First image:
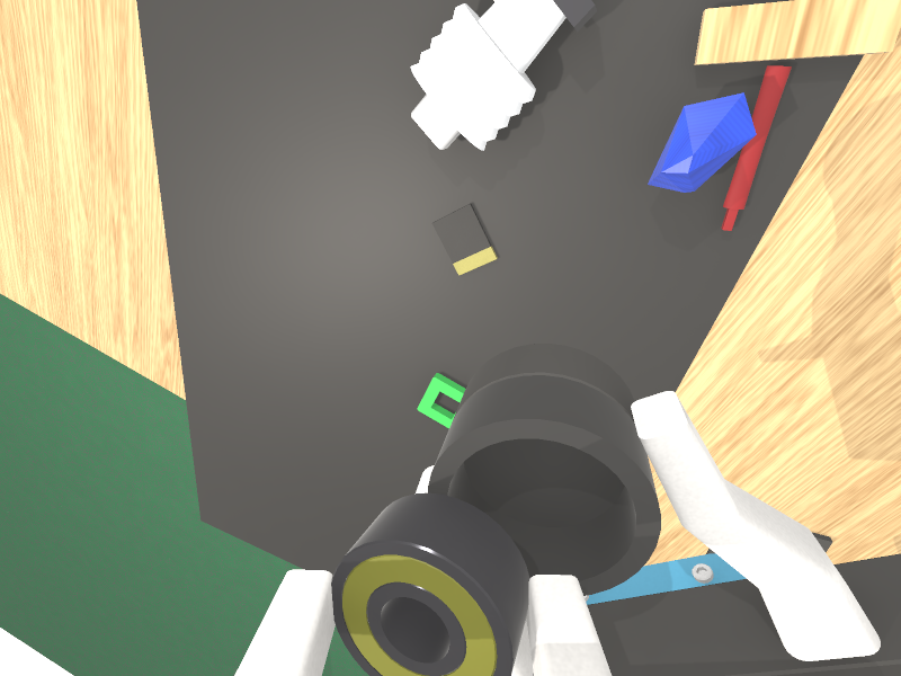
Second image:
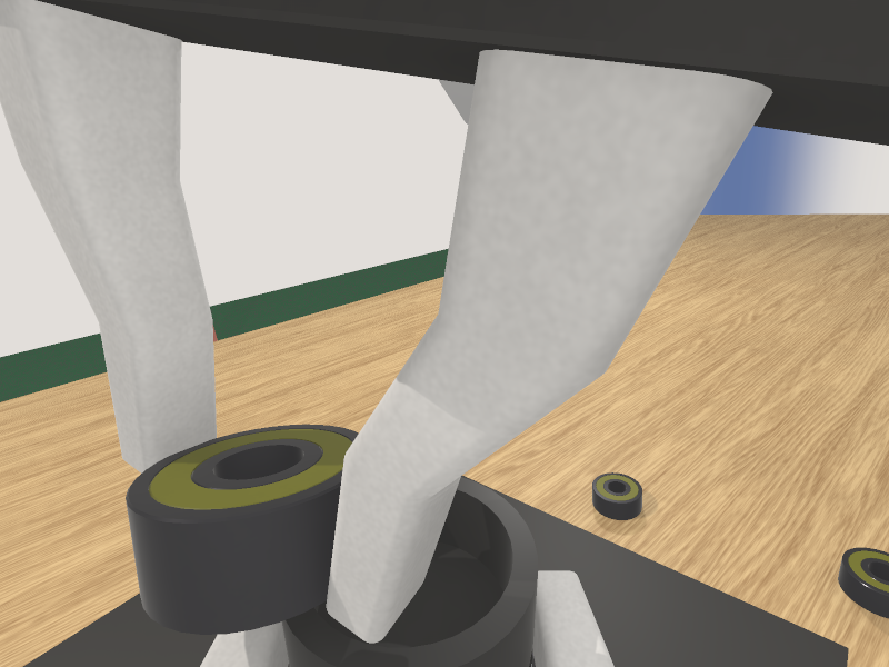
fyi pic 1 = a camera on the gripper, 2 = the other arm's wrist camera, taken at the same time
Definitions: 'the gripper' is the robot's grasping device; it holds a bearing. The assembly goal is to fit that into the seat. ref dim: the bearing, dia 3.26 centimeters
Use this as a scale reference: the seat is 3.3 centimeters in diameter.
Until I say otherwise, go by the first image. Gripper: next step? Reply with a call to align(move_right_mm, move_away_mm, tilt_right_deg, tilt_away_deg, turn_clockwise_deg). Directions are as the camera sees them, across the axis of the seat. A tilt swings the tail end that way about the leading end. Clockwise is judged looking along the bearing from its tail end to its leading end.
align(14.4, -15.2, 8, 8, 0)
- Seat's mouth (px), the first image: [537, 516]
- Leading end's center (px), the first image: [445, 571]
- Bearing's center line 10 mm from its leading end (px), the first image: [424, 611]
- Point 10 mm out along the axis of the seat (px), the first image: [533, 562]
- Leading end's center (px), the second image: [269, 549]
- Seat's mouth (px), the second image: [409, 548]
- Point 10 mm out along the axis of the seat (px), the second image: [407, 496]
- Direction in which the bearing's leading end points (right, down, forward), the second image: [0.05, 0.99, 0.13]
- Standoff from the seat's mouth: 4.0 mm
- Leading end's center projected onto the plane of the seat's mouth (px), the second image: [273, 570]
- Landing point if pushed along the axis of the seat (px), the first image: [450, 554]
